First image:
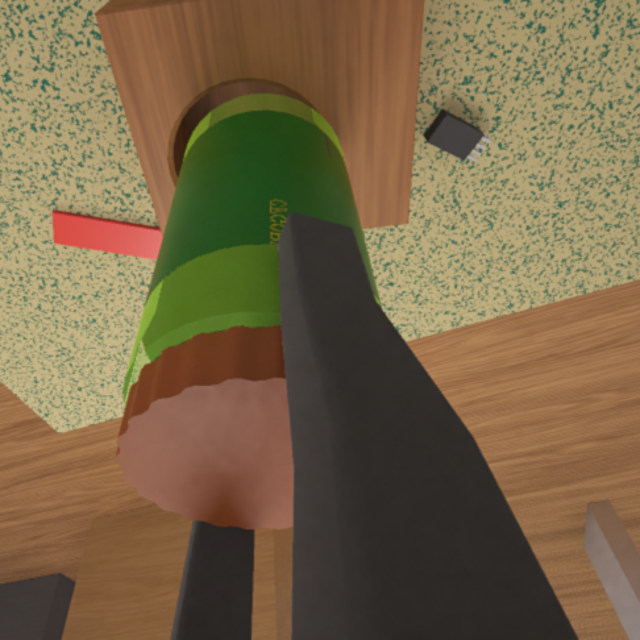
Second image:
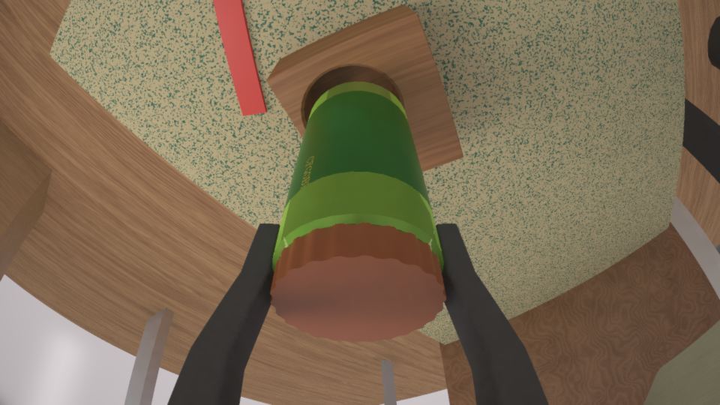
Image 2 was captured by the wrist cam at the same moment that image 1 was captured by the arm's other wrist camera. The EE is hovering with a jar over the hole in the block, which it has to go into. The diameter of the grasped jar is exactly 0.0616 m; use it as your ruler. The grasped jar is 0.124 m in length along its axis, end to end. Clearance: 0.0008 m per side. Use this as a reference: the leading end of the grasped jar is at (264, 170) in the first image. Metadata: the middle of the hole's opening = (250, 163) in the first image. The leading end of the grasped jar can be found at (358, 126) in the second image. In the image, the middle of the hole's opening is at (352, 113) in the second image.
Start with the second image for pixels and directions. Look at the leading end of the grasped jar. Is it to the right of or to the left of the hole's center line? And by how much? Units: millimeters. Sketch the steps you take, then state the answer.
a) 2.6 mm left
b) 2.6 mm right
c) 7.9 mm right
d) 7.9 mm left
Leading end at (358, 126), hole at (352, 113)
Gap along the axis ≈ 9.7 mm
Pushed straight in, it lands at (357, 119)
Its miss has a component of 4.1 px right
Scale that way ≈ 1.55 px/mm
Offset = 4.1 / 1.55 = 2.6 mm
Answer: b
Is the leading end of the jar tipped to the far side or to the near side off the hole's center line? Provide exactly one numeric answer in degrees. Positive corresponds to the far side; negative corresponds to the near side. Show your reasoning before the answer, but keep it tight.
If it were straight, the jar would be seen about 29° from end-on
It's seen about 28° from end-on
Its back end leans 29 - 28 = 1° to the near side, so its leading end points to the far side
Answer: 1
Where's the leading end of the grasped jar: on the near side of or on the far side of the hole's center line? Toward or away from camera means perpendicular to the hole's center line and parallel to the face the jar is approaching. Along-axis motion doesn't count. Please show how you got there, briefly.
The second image: leading end at (358, 126), hole at (352, 113)
The first image: leading end at (264, 170), hole at (250, 163)
Let g be the gap along the axis, d the offset away from the second image's camera, and s the offset to the right in the second image
s ≈ 2.7 mm
In the second image it looks 8.6 mm out along the axis: 0.44 g + 0.9 d - 0.01 s = 8.6
In the first image it looks 5.3 mm across the axis (right is positive): 0.98 d + 0.21 s = 5.3
Solving: g = 9.7 mm, d = 4.8 mm
Answer: Far side
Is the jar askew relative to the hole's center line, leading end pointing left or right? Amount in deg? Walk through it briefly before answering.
Leading end at (358, 126)
50 mm back along its center line: (358, 174)
If it were straight, that would be at (362, 174)
The difference has a component of 3.9 px left
At about 2.02 px/mm, that's 3.9 / 2.02 = 1.9 mm
Its back end leans asin(1.9 / 50) = 2° that way, so its leading end points right
Answer: 2° right
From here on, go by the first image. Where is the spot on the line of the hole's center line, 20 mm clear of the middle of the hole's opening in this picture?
(250, 186)
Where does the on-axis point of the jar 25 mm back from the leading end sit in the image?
(263, 205)
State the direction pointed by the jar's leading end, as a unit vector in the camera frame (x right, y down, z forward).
[0.00, -0.66, 0.75]
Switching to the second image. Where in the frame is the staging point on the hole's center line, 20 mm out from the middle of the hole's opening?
(353, 127)
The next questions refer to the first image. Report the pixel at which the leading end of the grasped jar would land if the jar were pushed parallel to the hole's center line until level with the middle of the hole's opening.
(263, 159)
